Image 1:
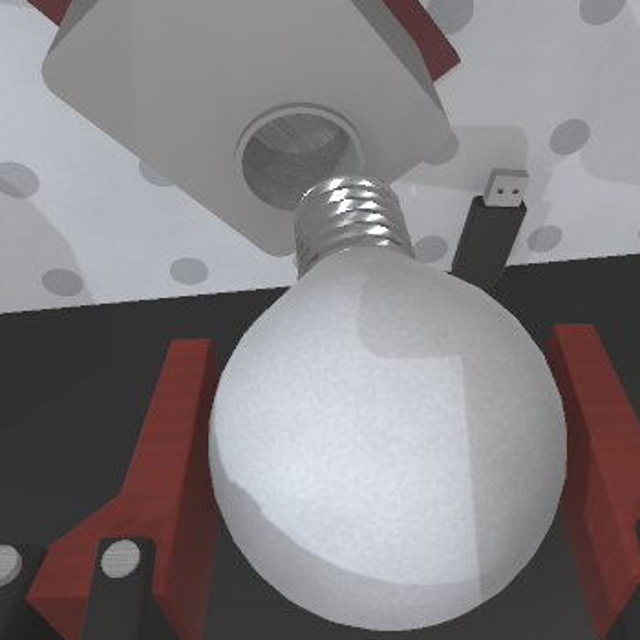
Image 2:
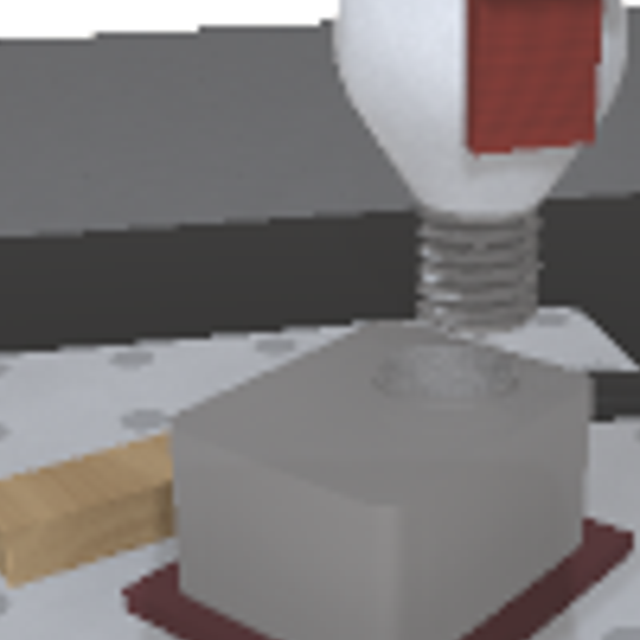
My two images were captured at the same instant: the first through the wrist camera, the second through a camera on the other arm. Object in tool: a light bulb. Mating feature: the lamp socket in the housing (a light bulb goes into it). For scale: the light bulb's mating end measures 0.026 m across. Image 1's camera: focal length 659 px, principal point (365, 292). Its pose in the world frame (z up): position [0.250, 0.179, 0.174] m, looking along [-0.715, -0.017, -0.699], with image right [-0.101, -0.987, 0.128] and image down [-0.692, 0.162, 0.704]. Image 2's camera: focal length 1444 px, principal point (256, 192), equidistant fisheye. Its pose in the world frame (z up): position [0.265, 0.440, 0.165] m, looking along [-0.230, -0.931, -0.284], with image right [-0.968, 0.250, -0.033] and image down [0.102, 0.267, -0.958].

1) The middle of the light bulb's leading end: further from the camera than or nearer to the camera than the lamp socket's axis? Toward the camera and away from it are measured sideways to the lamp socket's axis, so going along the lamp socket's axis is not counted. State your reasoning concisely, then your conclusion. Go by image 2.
Image 2: leading end at (477, 313), lamp socket at (446, 369)
Image 1: leading end at (347, 215), lamp socket at (301, 165)
Let g be the gap along the axis, d the offset away from image 2's camera, and s the offset to the right in image 2
s ≈ 6.3 mm
In image 2 it looks 11.8 mm out along the axis: 0.92 g + 0.4 d = 11.8
In image 1 it looks 9.6 mm across the axis (right is positive): 0.95 d - 0.3 s = 9.6
Solving: g = 7.6 mm, d = 12.1 mm
=> further
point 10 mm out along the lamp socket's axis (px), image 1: (303, 191)
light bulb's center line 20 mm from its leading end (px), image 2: (479, 223)
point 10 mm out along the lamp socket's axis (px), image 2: (447, 324)
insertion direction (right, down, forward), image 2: [0.03, 0.96, 0.28]
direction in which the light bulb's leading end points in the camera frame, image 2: [0.03, 0.96, 0.28]
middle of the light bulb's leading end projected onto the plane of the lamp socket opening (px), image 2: (476, 347)
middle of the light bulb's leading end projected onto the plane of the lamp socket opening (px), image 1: (344, 195)
